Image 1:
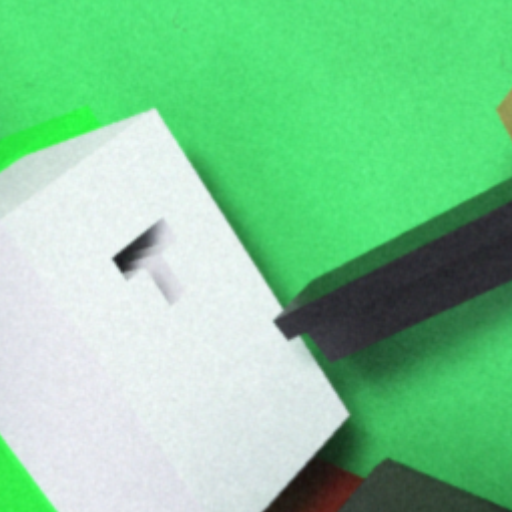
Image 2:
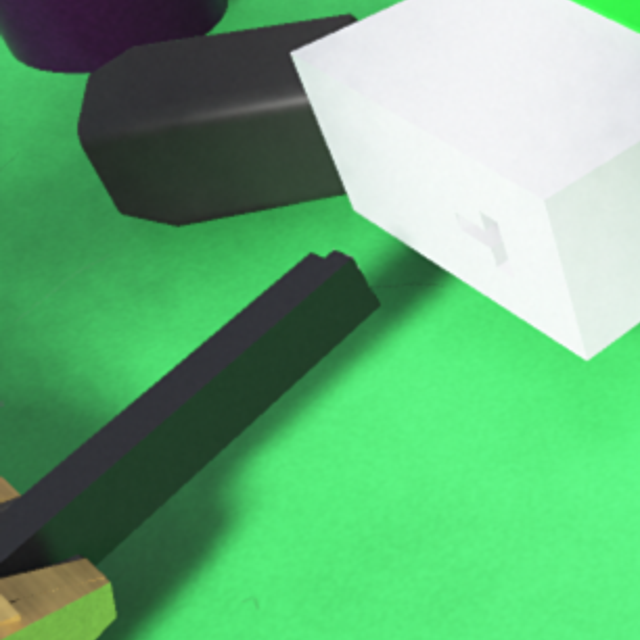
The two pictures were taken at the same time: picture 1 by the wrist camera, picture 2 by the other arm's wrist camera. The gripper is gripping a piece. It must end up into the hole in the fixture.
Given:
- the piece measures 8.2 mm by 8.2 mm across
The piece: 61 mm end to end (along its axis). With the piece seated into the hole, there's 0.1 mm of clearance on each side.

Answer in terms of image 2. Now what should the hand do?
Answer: Swing the piece's rear end 10.3° up in the image and 3.0° away from the camera, pivoting on its tip. Shift the piece 5 mm down in the image and 14 mm towards the camera. Then push it straight in.
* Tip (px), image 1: (313, 329)
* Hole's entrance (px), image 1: (158, 268)
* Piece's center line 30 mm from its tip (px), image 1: (503, 237)
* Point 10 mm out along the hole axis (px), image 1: (214, 254)
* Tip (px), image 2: (341, 269)
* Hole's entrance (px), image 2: (481, 235)
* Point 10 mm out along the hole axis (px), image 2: (403, 283)
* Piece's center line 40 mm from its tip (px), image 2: (23, 546)
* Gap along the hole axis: 10 mm
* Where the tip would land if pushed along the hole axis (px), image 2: (417, 224)
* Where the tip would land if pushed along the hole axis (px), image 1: (255, 340)
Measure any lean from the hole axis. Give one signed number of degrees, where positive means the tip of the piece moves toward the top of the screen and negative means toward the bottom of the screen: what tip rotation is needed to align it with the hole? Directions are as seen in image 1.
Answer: 10.6
